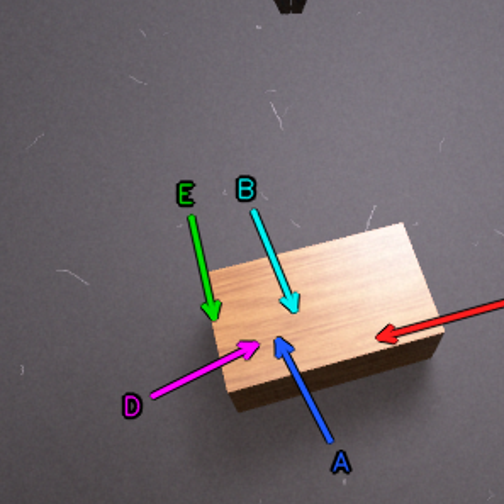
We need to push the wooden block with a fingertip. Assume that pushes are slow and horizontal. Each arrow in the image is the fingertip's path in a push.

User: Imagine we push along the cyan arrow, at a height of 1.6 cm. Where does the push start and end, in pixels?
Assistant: From [253, 211] to [294, 309]

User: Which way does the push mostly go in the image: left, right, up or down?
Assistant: down

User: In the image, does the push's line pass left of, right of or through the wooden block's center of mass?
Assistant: Left of it

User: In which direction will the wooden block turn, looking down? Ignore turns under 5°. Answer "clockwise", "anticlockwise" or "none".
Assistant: anticlockwise
